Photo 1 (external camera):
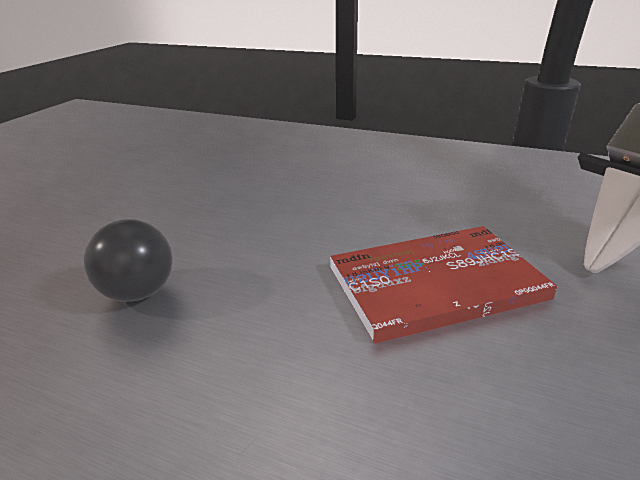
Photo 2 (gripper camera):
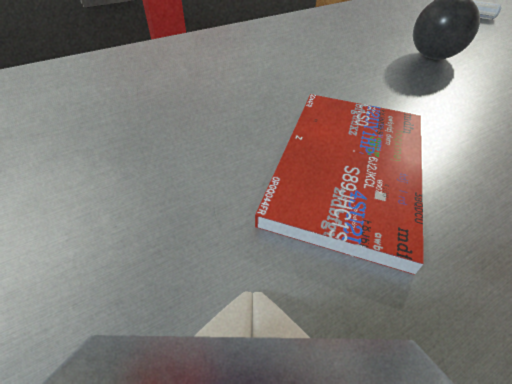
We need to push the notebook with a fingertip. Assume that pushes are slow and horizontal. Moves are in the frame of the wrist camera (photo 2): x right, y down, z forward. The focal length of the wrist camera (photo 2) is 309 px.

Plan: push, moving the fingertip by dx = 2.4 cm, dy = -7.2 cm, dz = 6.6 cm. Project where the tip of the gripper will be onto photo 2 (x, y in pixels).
(287, 164)

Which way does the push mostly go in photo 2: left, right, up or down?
up

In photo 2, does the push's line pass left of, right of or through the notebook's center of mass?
Left of it

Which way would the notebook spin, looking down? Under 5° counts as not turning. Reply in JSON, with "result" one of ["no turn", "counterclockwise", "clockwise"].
{"result": "clockwise"}
